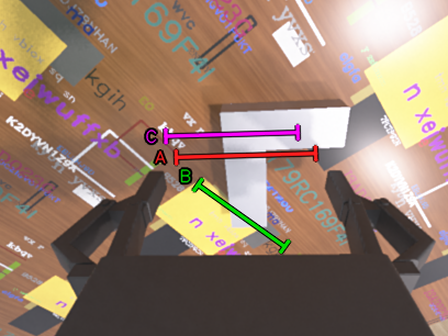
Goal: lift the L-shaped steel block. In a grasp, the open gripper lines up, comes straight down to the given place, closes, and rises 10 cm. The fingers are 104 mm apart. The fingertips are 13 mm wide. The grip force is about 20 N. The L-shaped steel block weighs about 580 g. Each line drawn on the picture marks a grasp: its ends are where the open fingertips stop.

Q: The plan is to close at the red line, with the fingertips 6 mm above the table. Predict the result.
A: It's held firmly, and lifts cleanly.
